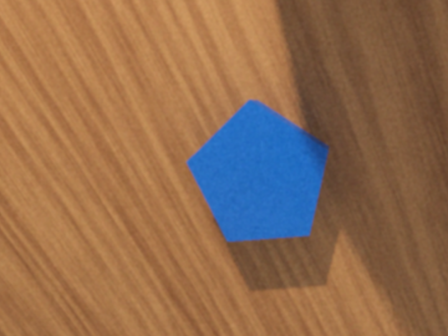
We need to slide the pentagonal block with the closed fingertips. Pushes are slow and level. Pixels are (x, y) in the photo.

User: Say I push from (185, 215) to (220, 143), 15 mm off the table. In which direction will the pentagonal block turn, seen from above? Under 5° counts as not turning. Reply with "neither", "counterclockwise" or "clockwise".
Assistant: clockwise
